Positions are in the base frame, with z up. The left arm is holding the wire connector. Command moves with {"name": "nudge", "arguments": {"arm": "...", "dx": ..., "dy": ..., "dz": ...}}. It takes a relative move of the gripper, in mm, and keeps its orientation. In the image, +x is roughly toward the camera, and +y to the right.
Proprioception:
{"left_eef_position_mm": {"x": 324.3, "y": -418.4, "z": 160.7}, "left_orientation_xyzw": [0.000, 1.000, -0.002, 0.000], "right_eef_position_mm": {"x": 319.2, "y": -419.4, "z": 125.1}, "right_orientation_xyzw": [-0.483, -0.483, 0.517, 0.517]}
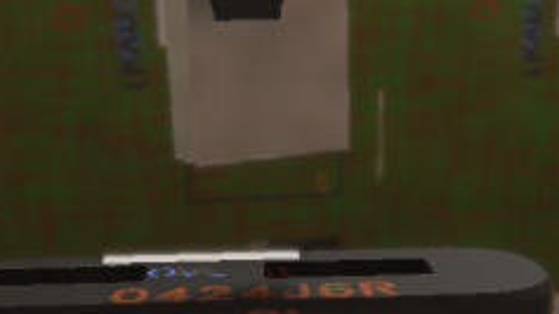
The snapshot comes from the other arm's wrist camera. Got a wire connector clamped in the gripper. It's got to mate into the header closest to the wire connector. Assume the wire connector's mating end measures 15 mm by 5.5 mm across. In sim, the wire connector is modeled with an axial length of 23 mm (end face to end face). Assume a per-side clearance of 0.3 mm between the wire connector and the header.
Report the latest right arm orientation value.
[-0.483, -0.483, 0.517, 0.517]
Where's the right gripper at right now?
{"x": 319.2, "y": -419.4, "z": 125.1}
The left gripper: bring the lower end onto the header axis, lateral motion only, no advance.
{"name": "nudge", "arguments": {"arm": "left", "dx": 0.0, "dy": 7.6, "dz": 0.0}}
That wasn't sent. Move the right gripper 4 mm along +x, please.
{"name": "nudge", "arguments": {"arm": "right", "dx": 4.0, "dy": 0.0, "dz": 0.0}}
